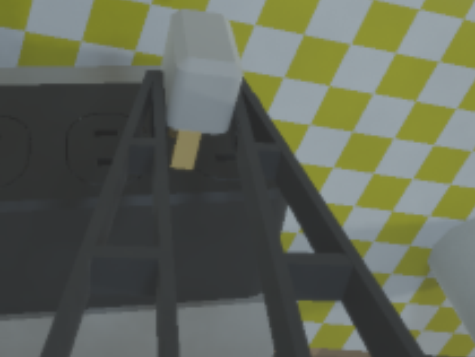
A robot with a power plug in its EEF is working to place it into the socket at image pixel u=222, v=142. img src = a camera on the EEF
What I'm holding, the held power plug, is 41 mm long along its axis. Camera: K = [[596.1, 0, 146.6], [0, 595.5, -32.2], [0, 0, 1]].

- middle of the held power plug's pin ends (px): (179, 151)
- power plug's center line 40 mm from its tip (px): (205, 38)
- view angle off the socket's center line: 49 degrees
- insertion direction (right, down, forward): [-0.07, 0.90, 0.44]
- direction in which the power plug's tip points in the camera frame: [-0.15, 0.89, 0.42]
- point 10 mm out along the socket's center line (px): (226, 118)
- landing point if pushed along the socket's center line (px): (177, 167)
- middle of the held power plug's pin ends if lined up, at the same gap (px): (224, 127)
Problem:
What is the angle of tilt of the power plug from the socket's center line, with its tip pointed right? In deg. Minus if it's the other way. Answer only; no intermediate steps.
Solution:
-5
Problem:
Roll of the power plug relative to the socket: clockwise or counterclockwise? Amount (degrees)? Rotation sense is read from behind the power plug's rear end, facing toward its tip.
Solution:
clockwise, 6 degrees
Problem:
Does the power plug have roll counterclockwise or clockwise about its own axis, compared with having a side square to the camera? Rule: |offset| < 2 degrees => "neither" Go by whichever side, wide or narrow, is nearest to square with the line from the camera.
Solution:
counterclockwise
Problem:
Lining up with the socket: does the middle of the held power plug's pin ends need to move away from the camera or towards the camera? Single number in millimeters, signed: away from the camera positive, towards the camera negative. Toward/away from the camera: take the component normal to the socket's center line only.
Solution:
14
